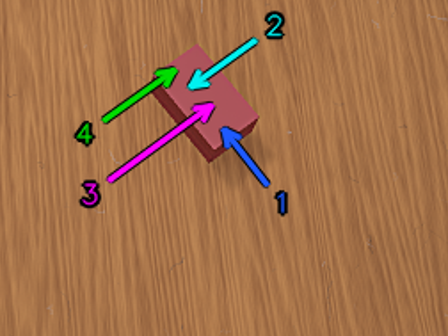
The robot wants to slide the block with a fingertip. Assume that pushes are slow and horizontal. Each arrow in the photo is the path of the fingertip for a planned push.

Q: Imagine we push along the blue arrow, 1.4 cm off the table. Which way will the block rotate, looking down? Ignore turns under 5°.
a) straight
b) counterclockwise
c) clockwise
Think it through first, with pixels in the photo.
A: The push goes from (266, 183) to (224, 130).
In the photo, it goes mostly up.
The center of mass is at (203, 104).
The push's line passes through the center of mass.
Pushing up, through the center of mass, slides it with almost no turn.
Answer: a
